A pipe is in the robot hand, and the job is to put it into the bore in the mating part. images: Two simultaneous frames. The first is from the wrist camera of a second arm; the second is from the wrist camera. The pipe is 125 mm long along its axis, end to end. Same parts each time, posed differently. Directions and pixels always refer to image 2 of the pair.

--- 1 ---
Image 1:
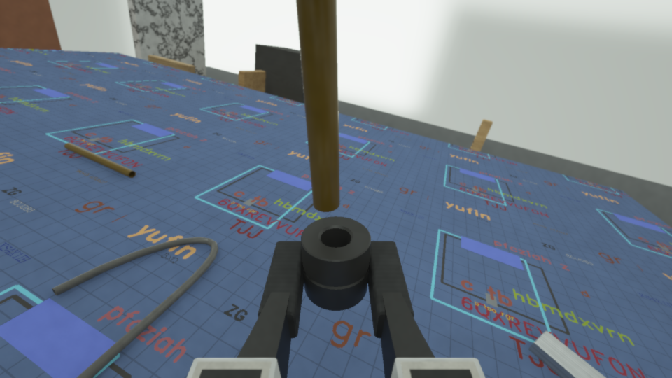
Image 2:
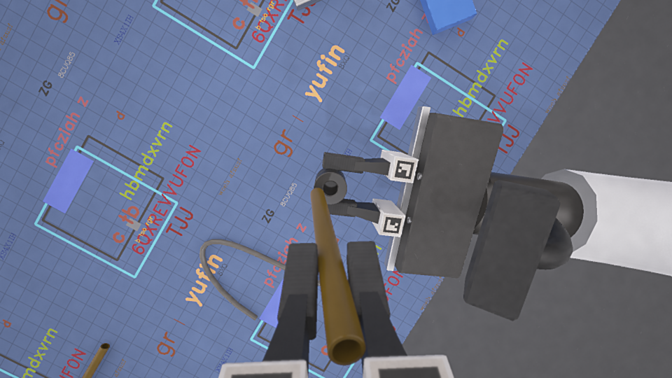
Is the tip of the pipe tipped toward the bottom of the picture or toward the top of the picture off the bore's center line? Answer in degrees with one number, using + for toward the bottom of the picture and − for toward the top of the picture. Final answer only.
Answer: -2
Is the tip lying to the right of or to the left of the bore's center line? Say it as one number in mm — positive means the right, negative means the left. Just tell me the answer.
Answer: -9.0
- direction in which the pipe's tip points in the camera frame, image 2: [-0.12, -0.28, 0.95]

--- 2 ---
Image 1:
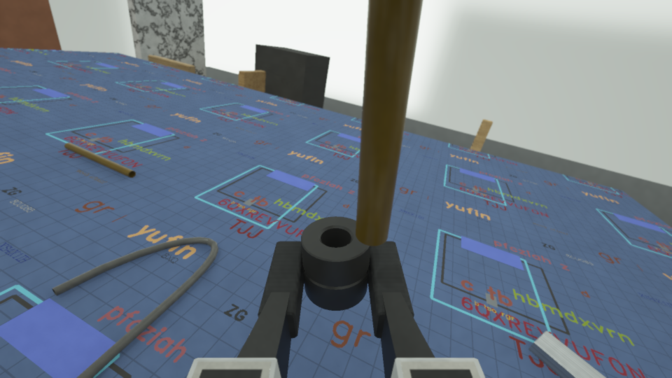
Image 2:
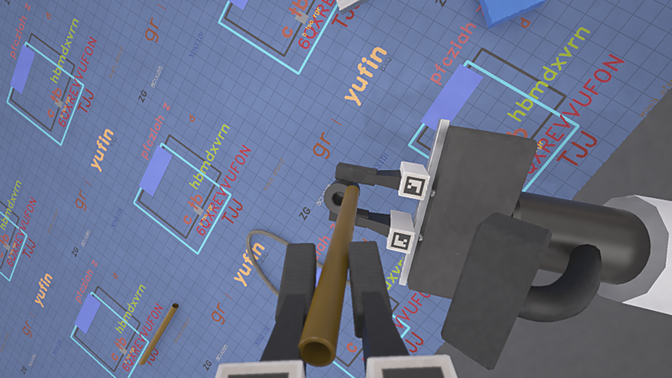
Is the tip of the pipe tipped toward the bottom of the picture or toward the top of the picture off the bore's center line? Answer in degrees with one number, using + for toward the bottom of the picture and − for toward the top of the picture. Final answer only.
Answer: -1
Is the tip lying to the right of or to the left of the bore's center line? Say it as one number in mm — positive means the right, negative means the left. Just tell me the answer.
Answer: 11.0
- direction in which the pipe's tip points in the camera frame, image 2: [0.13, -0.30, 0.95]

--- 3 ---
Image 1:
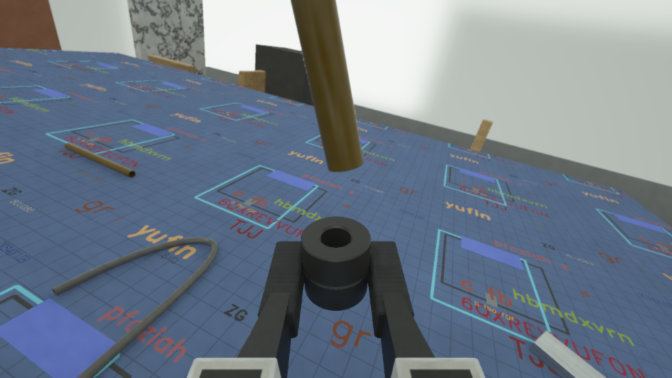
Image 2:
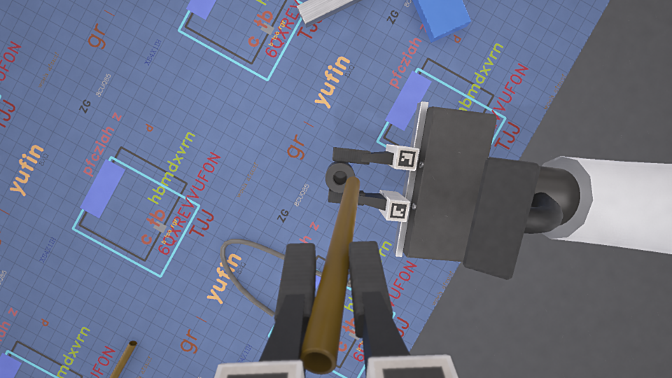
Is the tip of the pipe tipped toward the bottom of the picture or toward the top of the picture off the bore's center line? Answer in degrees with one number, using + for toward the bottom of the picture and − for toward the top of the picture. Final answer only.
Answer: -11
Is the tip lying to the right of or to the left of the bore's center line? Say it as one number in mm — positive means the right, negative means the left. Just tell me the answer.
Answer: 8.3
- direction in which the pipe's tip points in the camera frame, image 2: [0.13, -0.37, 0.92]

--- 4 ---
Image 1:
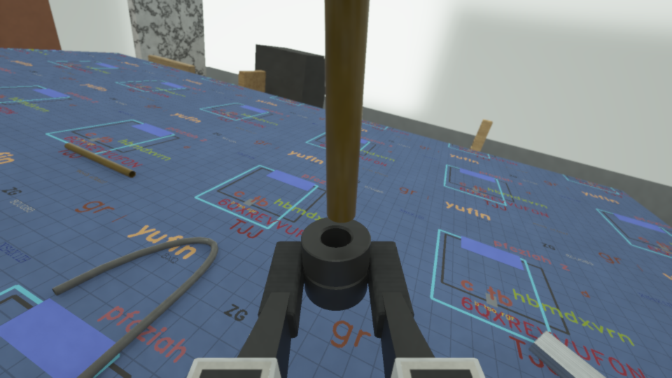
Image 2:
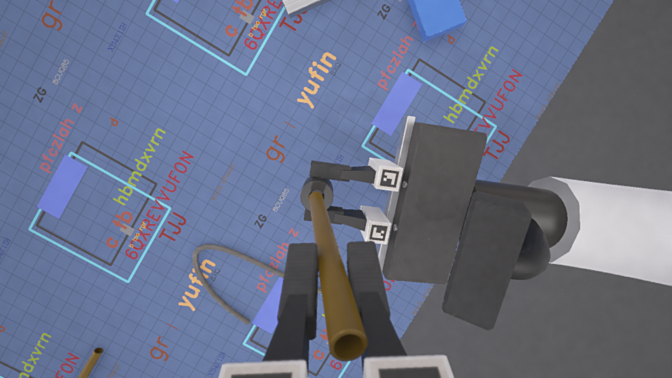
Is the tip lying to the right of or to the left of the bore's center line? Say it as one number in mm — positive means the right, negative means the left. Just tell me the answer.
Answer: -0.5
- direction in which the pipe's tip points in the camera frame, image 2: [-0.13, -0.25, 0.96]
